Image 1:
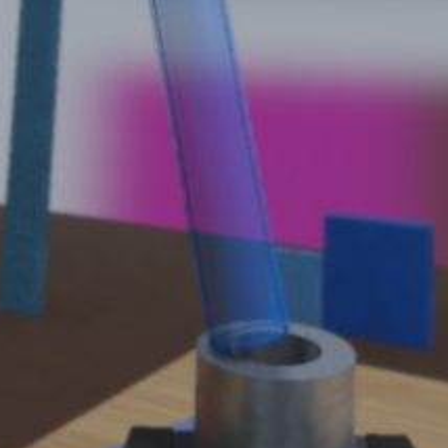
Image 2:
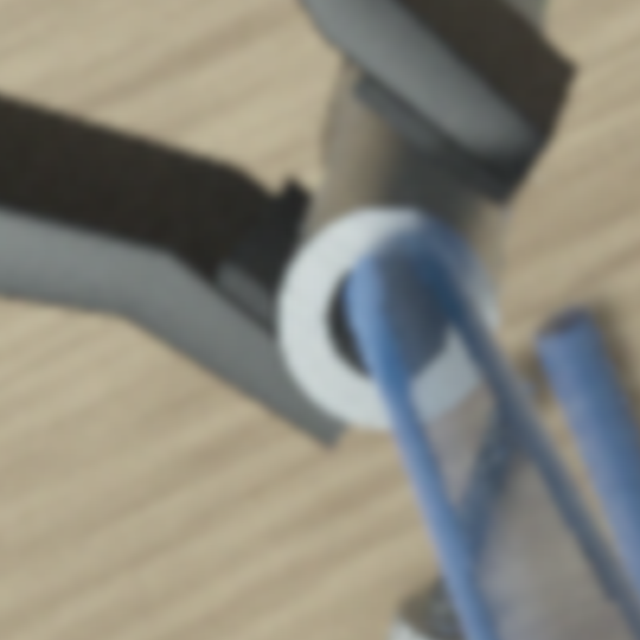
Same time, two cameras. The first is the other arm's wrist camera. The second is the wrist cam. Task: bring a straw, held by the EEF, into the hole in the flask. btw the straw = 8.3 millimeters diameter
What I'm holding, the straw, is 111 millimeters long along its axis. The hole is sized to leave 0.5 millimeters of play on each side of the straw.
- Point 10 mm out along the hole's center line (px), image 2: (375, 378)
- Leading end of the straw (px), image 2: (404, 290)
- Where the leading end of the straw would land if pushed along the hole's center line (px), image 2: (405, 284)
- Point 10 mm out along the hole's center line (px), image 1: (277, 243)
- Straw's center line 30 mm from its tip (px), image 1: (194, 39)
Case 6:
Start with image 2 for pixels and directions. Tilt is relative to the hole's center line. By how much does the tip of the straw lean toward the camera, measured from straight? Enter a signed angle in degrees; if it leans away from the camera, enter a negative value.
-9°
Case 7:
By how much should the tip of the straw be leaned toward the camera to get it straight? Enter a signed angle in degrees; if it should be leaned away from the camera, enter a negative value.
9°
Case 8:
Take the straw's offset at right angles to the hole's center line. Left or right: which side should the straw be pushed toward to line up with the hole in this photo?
left
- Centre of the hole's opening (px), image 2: (388, 318)
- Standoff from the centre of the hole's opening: 0.001 m
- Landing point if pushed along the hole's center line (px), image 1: (248, 348)
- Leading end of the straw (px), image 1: (249, 336)
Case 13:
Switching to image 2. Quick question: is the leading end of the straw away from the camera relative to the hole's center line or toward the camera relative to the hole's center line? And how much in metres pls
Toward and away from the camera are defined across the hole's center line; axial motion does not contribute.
Toward, 0.003 m
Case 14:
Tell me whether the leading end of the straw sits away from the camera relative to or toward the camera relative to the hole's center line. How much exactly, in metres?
Toward, 0.003 m
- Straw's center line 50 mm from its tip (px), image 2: (520, 547)
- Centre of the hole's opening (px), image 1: (275, 347)
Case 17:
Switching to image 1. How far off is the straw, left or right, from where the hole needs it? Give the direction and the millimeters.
3 mm left
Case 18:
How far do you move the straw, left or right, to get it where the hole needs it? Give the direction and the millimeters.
3 mm right
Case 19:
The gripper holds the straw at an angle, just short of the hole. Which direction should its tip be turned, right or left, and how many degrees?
Left, 13 degrees
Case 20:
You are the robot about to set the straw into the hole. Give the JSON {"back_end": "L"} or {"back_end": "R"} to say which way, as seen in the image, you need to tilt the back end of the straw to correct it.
{"back_end": "R"}
